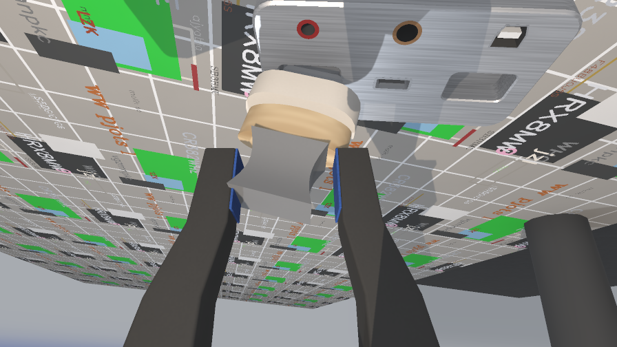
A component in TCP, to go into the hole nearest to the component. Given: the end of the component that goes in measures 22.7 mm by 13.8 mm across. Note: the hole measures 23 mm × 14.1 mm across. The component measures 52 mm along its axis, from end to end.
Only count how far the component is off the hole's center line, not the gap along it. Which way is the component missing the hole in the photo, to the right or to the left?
It's missing it to the right.
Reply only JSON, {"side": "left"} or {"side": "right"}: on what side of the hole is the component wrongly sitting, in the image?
{"side": "right"}
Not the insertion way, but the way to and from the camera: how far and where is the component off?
1.1 mm too close to the camera
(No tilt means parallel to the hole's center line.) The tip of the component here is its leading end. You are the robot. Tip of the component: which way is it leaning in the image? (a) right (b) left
a
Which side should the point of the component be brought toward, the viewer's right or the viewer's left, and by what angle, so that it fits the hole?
The viewer's left, 10°
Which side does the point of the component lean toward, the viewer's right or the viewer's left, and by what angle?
The viewer's right, 10°
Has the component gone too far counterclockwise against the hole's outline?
No
